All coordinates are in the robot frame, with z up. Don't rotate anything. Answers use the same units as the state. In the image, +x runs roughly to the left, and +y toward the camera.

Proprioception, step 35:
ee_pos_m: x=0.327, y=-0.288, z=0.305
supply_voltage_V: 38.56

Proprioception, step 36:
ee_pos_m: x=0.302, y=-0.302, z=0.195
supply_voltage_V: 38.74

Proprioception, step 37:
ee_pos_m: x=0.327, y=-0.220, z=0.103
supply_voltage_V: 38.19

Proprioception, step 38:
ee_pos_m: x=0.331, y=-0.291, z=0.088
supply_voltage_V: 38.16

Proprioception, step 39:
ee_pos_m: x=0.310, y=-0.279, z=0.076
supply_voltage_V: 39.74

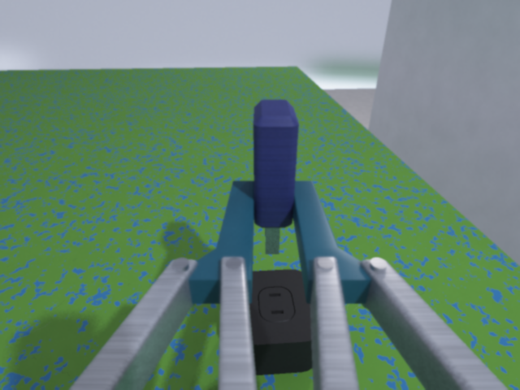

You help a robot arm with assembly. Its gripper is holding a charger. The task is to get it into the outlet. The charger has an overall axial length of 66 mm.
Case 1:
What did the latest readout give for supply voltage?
39.74 V
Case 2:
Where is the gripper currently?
x=0.310, y=-0.279, z=0.076
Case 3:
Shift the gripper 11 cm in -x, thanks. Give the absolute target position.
x=0.200, y=-0.279, z=0.076
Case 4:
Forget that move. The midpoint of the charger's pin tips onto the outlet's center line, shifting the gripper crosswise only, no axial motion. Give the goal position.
x=0.305, y=-0.289, z=0.076
